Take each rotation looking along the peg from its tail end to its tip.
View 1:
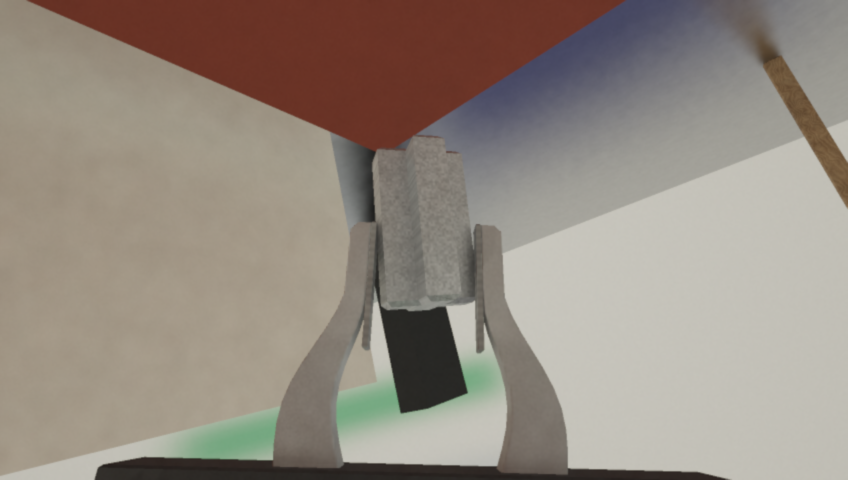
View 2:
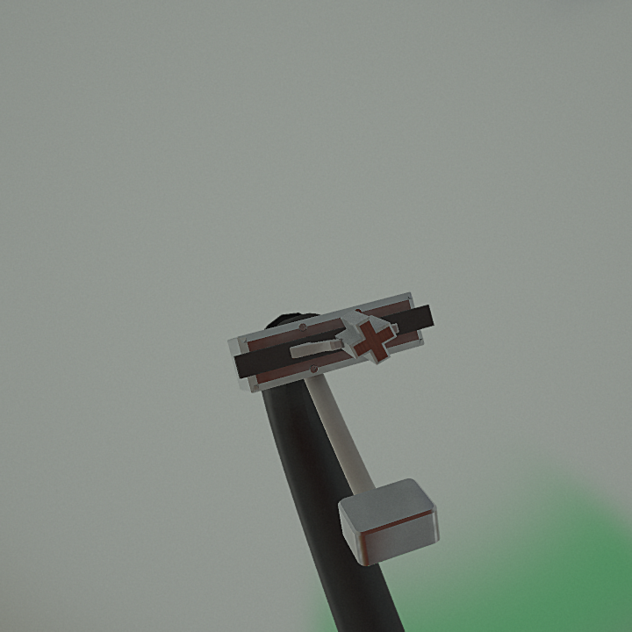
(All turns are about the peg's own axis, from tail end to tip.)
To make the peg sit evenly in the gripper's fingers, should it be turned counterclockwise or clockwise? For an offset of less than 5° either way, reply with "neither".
Counterclockwise

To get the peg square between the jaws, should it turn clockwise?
No
